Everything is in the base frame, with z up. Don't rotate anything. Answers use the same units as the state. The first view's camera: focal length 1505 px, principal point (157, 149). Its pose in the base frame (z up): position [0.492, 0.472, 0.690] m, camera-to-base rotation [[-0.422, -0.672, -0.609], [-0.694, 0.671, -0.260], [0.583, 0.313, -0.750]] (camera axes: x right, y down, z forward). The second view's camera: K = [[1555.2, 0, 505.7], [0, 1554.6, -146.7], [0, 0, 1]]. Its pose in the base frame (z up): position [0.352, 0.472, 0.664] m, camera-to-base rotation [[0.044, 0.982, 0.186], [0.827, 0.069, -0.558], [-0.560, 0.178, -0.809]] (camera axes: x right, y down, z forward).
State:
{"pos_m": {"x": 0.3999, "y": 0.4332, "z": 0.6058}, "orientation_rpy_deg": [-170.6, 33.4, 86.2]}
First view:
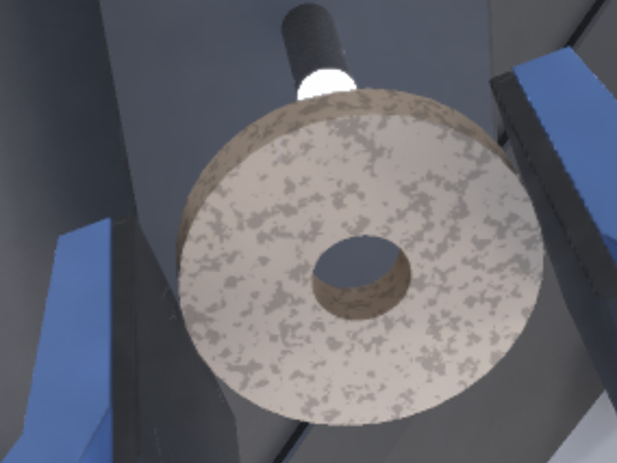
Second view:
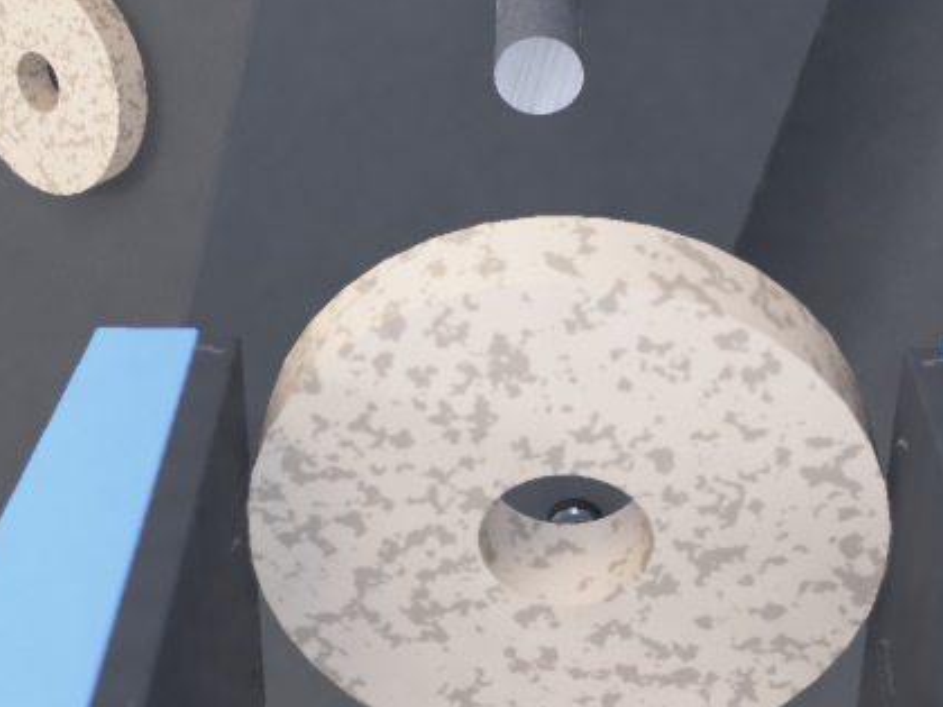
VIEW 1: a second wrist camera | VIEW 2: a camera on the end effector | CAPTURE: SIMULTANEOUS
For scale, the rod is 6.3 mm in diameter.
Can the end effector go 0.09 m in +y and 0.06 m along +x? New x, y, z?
{"x": 0.4599, "y": 0.5232, "z": 0.6058}
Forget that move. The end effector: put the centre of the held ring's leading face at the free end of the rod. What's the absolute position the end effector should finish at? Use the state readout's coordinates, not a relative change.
{"x": 0.3902, "y": 0.4146, "z": 0.5789}
